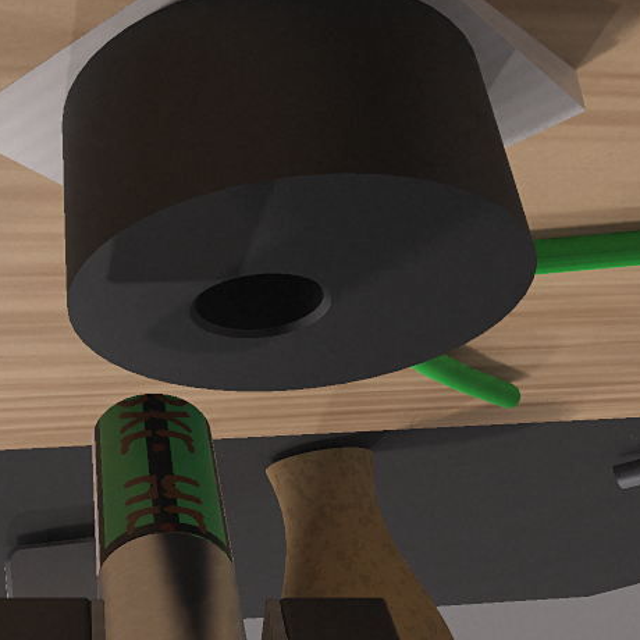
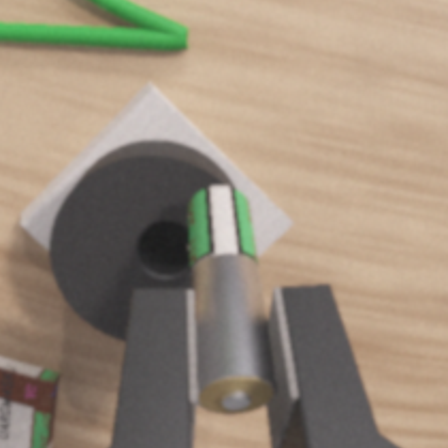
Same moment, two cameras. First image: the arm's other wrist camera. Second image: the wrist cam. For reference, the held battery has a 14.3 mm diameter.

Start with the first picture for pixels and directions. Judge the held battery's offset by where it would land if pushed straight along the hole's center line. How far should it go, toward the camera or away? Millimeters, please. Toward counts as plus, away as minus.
+11.9 mm
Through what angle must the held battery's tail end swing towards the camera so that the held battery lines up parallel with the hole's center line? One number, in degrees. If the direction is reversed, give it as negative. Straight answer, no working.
-27
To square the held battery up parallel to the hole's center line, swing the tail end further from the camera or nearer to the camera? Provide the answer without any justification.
further
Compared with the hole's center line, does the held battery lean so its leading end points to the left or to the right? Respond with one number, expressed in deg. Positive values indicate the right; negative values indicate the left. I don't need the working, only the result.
-3
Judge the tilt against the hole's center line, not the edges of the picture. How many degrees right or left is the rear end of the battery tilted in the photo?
3° right.
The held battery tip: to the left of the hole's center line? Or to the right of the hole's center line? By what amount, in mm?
left, 14.1 mm
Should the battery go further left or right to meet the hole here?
right
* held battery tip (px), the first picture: [151, 437]
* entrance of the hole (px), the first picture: [259, 307]
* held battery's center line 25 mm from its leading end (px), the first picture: [169, 615]
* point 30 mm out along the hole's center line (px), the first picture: [297, 581]
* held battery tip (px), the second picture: [218, 208]
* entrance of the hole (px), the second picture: [166, 250]
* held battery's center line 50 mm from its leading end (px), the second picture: [235, 397]
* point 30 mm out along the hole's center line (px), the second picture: [162, 297]
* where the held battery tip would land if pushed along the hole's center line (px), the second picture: [216, 197]
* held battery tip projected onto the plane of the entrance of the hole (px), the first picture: [145, 359]
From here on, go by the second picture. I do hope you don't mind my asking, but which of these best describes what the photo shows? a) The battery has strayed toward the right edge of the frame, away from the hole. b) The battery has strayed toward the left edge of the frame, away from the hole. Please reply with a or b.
a
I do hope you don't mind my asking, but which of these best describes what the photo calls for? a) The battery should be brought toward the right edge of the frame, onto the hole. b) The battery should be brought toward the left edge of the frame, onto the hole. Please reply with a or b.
b
